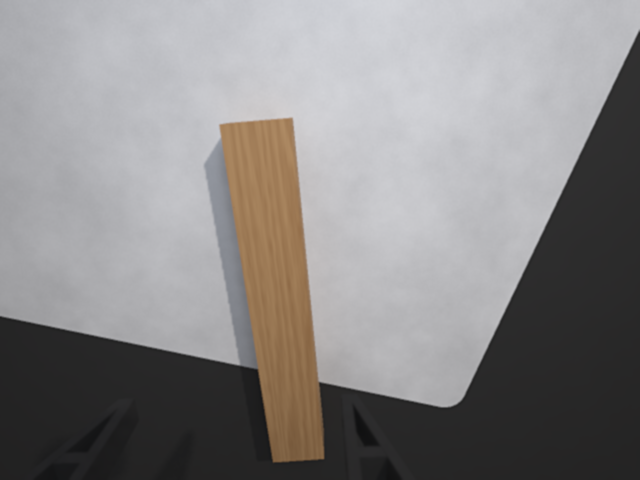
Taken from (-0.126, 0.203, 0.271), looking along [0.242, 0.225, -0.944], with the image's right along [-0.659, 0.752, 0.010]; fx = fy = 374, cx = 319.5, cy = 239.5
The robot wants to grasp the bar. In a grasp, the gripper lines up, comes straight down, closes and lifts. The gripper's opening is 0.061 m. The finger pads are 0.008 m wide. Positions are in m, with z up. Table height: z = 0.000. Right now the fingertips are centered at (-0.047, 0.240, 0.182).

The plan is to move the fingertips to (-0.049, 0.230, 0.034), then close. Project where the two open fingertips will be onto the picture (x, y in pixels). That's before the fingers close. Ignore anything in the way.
(224, 230) and (316, 228)

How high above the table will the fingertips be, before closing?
0.034 m

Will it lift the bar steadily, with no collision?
No.

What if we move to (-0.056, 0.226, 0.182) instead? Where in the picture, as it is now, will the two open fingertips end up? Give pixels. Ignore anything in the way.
(109, 366) and (323, 361)

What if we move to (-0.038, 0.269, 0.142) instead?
(225, 385) and (369, 382)

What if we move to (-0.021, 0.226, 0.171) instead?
(72, 410) and (254, 406)
